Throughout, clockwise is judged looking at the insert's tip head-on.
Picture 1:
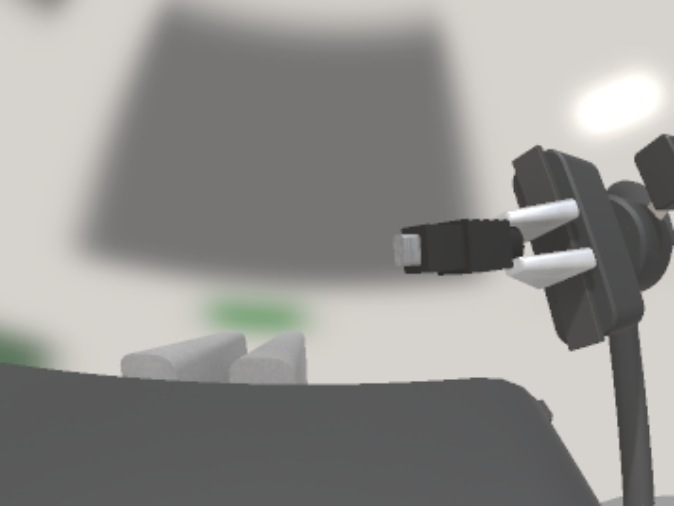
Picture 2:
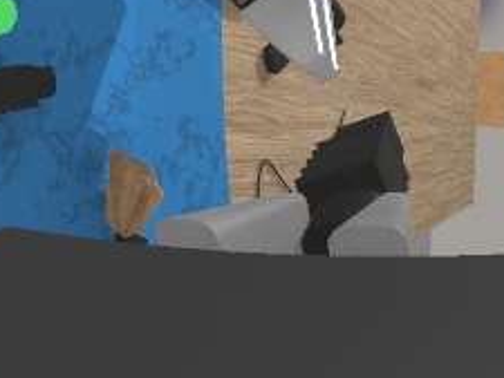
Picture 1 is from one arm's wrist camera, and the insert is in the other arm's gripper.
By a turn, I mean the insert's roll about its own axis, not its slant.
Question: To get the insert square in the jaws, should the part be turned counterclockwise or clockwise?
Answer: Counterclockwise
